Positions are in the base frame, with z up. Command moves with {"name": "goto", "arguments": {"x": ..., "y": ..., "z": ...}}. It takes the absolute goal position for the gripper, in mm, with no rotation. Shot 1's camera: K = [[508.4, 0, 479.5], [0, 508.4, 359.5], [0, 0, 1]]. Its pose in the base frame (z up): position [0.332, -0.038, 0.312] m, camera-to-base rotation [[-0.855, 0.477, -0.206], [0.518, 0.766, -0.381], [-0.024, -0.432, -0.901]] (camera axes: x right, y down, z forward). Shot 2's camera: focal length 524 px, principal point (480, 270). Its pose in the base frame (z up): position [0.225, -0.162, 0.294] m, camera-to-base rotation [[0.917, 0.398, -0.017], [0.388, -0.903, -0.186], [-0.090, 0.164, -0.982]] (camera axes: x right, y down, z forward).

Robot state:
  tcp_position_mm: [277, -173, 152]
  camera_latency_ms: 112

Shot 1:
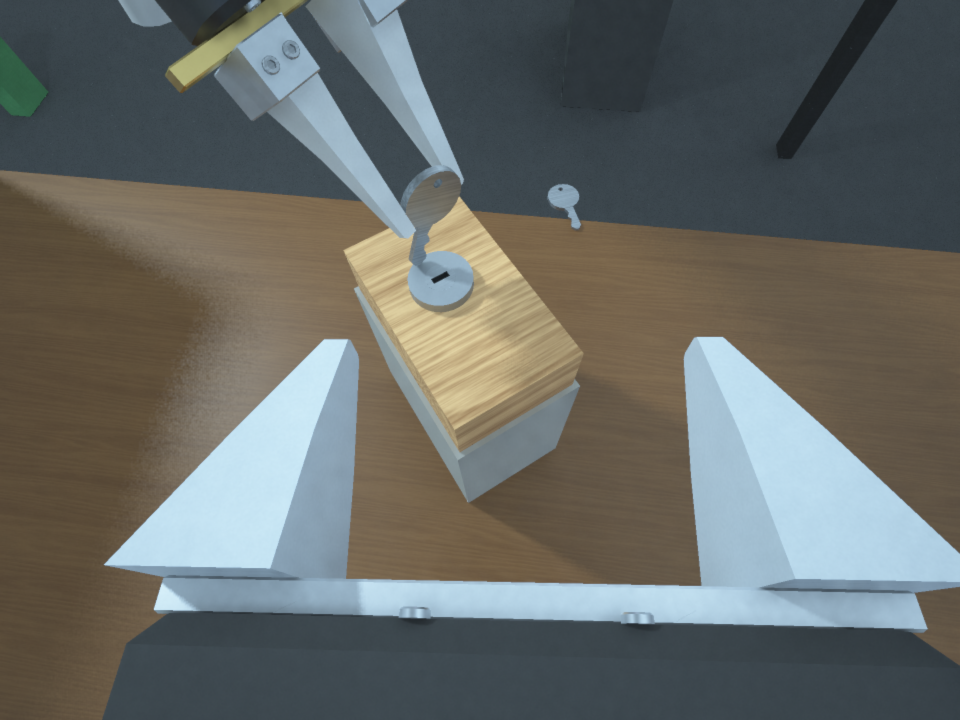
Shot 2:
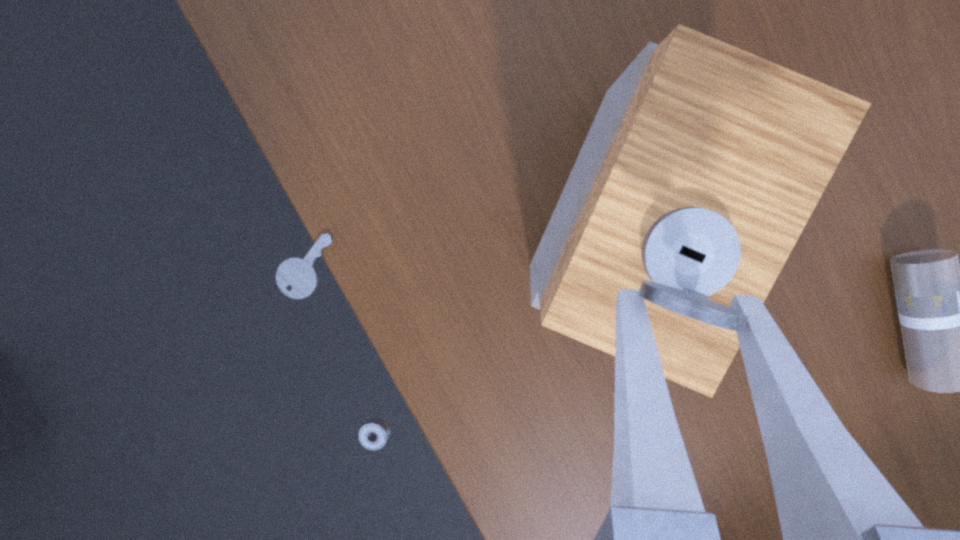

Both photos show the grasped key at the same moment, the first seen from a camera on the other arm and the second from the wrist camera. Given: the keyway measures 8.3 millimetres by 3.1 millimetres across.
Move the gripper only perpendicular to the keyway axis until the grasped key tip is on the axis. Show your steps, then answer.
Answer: Now at [277, -173, 152]
Move by [-6, 12, 0]
x: 277 - 6 = 271
y: -173 + 12 = -161
z: 152 + 0 = 152
So: {"name": "goto", "arguments": {"x": 271, "y": -161, "z": 152}}
